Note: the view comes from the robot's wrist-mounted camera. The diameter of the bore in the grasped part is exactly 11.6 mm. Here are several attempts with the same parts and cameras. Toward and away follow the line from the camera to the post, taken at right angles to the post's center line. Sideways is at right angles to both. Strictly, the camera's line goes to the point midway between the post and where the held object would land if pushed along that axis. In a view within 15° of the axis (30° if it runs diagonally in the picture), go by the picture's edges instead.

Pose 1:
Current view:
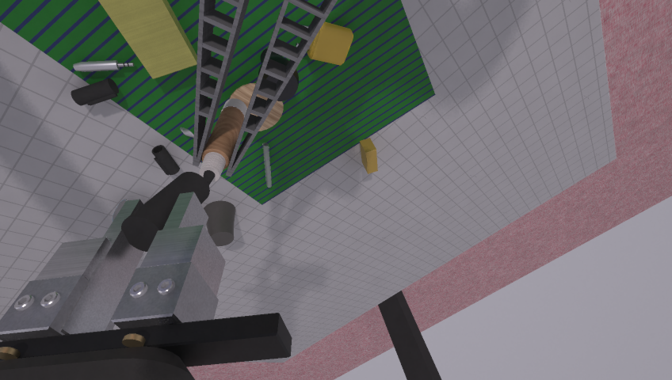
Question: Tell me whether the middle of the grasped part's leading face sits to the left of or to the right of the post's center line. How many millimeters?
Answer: left, 4.3 mm
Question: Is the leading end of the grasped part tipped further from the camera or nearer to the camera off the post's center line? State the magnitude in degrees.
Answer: further, 7 degrees
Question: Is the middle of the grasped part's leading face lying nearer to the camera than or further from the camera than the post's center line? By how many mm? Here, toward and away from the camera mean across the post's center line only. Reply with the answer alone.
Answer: nearer, 1.6 mm
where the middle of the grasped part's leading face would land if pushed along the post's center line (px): (197, 178)

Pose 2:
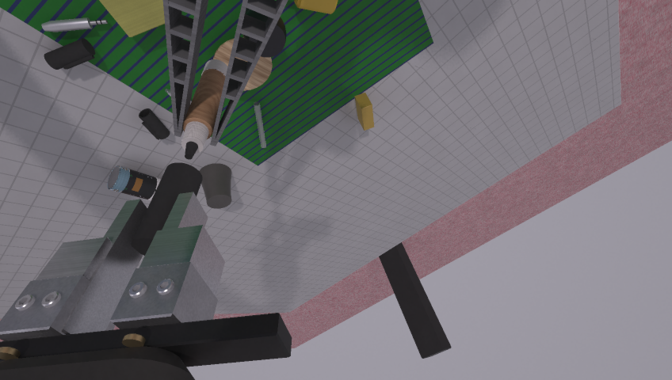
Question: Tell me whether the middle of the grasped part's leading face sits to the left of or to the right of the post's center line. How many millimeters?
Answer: right, 0.8 mm
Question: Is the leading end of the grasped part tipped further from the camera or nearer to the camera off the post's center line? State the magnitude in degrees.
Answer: nearer, 3 degrees
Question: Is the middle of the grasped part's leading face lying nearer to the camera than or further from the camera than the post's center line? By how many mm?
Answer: further, 1.6 mm
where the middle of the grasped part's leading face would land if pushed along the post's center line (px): (189, 159)

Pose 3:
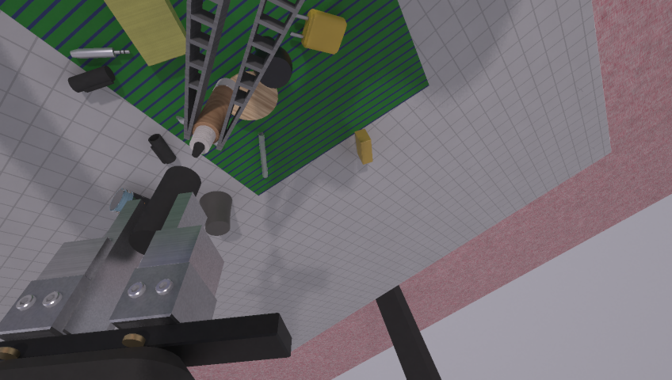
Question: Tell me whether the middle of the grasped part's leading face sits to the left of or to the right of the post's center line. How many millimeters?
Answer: 0.0 mm
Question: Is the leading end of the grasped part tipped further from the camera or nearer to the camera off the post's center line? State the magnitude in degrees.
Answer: 0 degrees
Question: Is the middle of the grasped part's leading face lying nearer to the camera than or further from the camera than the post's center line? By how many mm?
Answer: 0.0 mm
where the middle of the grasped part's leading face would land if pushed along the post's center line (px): (195, 155)

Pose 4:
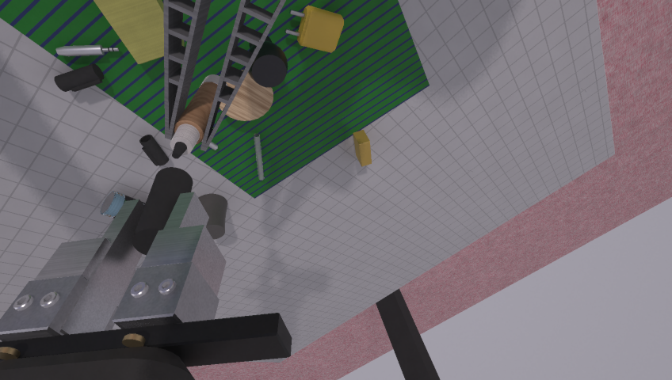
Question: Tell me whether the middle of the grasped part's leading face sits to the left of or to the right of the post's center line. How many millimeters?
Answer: right, 4.4 mm
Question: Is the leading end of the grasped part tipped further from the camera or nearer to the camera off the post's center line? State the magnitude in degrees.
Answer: further, 6 degrees
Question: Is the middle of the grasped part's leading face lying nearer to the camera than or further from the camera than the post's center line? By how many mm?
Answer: further, 6.6 mm
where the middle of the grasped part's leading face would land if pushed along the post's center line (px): (180, 170)

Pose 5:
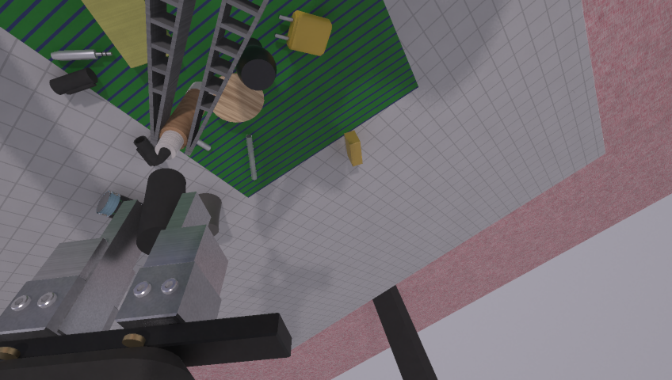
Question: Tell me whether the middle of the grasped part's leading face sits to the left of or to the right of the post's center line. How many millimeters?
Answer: right, 7.1 mm
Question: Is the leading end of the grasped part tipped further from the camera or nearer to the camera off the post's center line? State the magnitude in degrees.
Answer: further, 11 degrees
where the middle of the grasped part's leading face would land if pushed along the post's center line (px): (178, 161)

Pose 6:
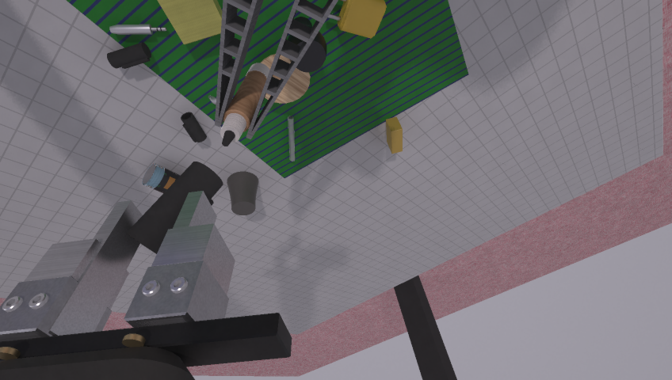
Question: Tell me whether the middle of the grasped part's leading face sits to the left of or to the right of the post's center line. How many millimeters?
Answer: left, 0.7 mm
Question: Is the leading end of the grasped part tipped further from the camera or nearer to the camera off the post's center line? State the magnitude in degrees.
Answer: nearer, 27 degrees
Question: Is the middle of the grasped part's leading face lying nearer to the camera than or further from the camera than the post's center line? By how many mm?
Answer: nearer, 1.6 mm
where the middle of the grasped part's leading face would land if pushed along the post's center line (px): (225, 141)
